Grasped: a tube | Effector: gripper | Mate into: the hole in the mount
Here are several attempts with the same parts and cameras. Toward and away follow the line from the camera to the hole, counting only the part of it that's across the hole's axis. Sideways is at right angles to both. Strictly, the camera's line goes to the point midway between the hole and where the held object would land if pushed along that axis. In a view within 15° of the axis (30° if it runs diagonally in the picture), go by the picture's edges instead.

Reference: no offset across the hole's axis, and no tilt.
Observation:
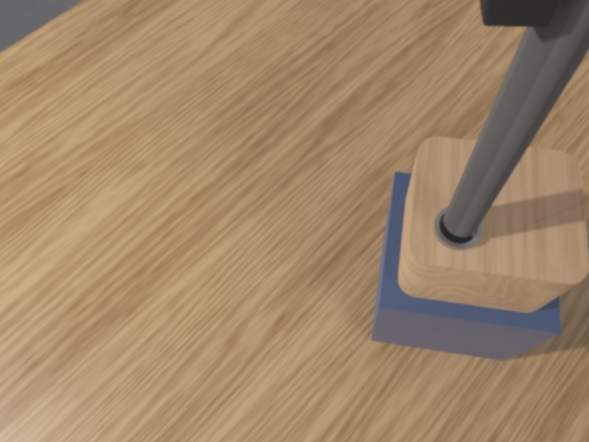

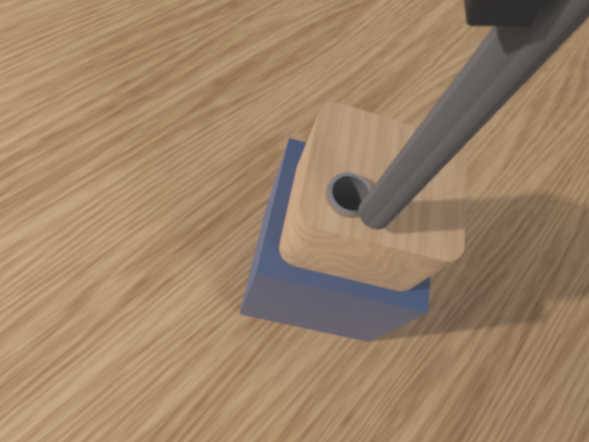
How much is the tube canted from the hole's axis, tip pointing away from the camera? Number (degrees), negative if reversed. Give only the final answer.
0

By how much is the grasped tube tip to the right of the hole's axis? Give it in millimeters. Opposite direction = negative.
+9

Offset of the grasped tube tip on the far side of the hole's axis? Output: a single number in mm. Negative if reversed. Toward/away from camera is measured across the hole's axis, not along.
-2
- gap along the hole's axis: 2 mm

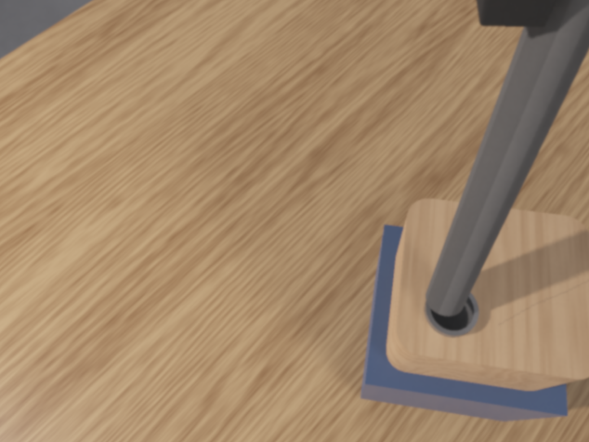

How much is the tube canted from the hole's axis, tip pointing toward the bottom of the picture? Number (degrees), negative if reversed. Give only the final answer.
+18

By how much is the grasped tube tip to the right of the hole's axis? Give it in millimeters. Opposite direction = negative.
-2

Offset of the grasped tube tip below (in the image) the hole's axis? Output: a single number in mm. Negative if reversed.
-2
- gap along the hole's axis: 2 mm

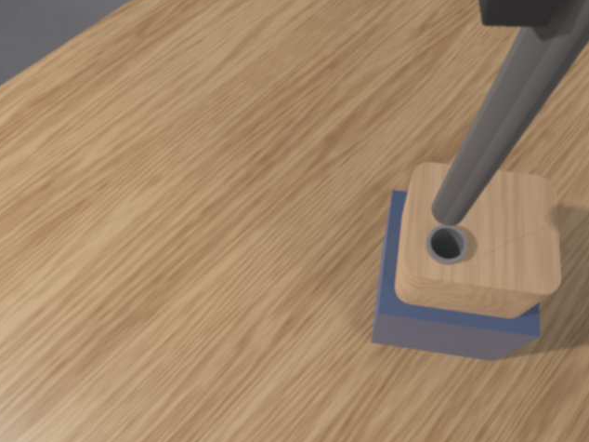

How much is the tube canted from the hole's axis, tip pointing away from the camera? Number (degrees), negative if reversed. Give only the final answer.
+1

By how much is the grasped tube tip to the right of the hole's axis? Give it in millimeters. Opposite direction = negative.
-4
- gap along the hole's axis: 24 mm

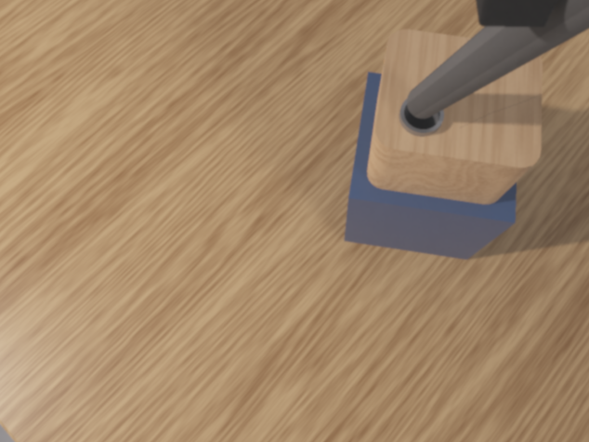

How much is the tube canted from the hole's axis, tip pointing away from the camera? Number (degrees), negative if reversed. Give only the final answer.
+17

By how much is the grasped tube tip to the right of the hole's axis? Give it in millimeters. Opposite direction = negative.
-1

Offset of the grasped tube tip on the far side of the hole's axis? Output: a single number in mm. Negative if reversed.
+1
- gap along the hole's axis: 4 mm

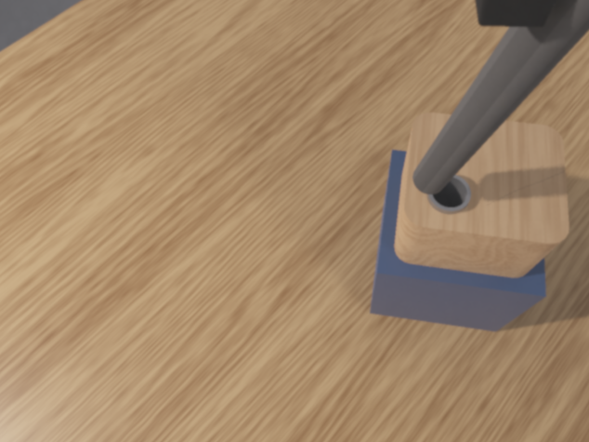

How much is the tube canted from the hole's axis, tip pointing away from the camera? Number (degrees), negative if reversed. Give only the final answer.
+7

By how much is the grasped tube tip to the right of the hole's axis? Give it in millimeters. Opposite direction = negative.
-7

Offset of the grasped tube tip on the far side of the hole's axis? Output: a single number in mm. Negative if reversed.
-5
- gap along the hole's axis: 11 mm

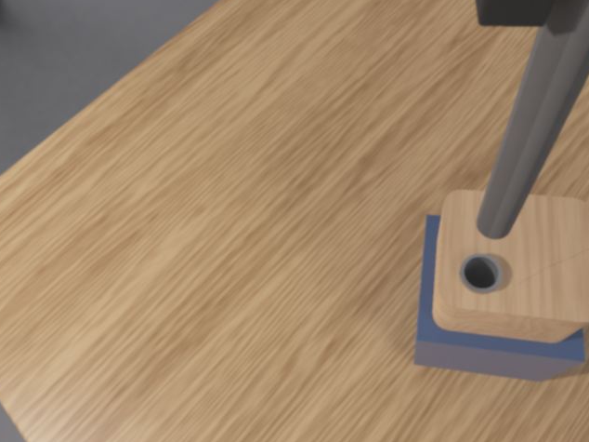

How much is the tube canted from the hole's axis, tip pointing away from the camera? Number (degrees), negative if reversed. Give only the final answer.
0

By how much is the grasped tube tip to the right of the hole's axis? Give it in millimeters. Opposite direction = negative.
-2

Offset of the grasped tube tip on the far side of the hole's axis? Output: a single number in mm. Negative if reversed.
+4
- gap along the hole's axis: 30 mm

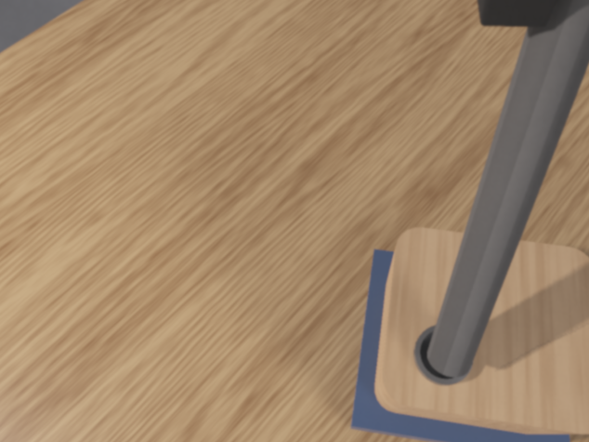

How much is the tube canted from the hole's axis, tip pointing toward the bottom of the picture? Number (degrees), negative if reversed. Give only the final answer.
+32

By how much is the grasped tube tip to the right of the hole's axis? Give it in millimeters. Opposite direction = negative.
0

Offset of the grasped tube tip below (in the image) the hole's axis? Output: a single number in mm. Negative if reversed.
+2

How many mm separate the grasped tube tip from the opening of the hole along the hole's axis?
Can't tell exactly from nearly end-on: probably 0 to 9 mm. A look from the side would help.
